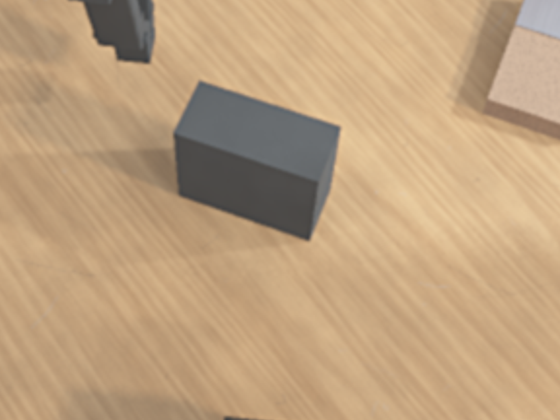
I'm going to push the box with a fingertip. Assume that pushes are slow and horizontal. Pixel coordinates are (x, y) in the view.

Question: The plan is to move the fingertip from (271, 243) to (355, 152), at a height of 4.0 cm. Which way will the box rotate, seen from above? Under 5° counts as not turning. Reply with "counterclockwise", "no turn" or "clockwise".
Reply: counterclockwise
